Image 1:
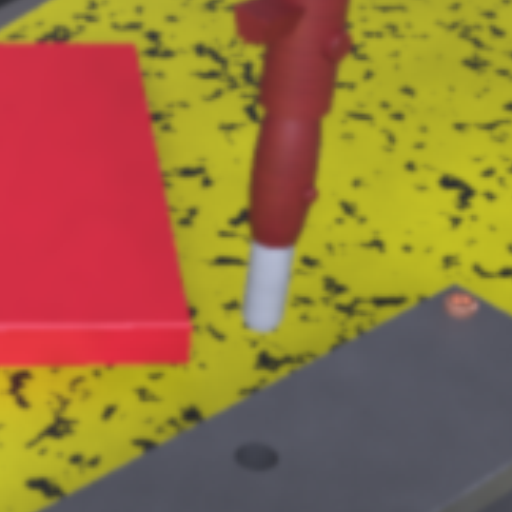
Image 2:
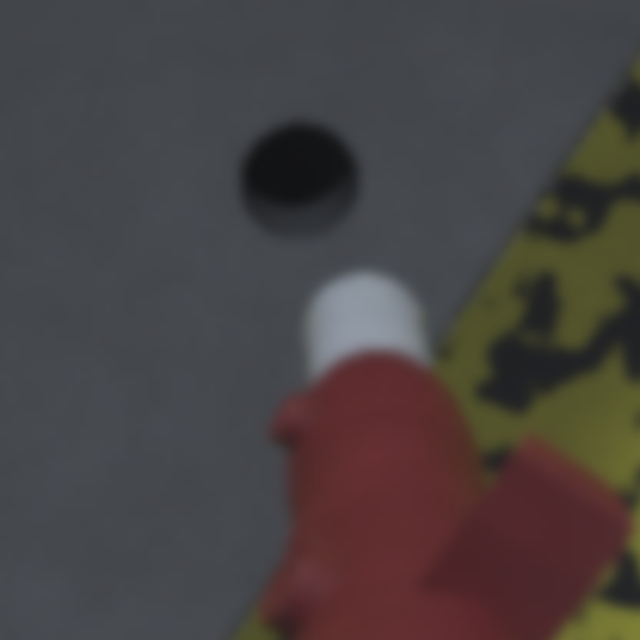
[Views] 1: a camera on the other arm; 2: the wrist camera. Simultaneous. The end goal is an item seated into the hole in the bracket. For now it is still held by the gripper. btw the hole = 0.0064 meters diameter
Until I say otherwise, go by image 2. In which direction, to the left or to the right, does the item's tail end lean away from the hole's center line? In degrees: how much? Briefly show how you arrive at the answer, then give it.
Tip at (362, 323)
30 mm back along its center line: (395, 552)
If it were straight, that would be at (414, 551)
The difference has a component of 18.6 px to the left
At about 24.66 px/mm, that's 18.6 / 24.66 = 0.8 mm
Its tail end leans asin(0.8 / 30) = 2° that way, so its tip points to the right
Answer: 2 degrees left

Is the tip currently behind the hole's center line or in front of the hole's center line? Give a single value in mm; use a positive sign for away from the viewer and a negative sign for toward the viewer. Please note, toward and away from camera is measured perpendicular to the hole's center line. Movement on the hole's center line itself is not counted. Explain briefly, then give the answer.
Image 2: tip at (362, 323), hole at (299, 181)
Image 1: tip at (261, 322), hole at (256, 456)
Let g be the gap along the axis, d the offset away from image 2's camera, and s the offset to the right in image 2
s ≈ 1.6 mm
In image 2 it looks 7.1 mm out along the axis: 0.28 g + 0.96 d - 0.01 s = 7.1
In image 1 it looks 17.9 mm out along the axis: 0.79 g + 0.61 d - 0.06 s = 17.9
Solving: g = 22.0 mm, d = 1.0 mm
Answer: 1.0

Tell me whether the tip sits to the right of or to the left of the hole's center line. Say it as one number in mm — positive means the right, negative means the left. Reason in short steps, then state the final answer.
Tip at (362, 323), hole at (299, 181)
Gap along the axis ≈ 22.2 mm
Pushed straight in, it lands at (333, 191)
Its miss has a component of 31.0 px to the right
Scale that way ≈ 19.2 px/mm
Offset = 31.0 / 19.2 = 1.6 mm
Answer: 1.6
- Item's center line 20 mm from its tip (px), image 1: (281, 189)
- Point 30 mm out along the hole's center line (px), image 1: (279, 276)
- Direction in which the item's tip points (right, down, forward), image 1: [-0.07, 0.70, 0.71]
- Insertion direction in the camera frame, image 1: [-0.04, 0.70, 0.71]
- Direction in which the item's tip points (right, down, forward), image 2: [-0.03, -0.35, 0.94]
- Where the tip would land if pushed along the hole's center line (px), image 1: (245, 452)
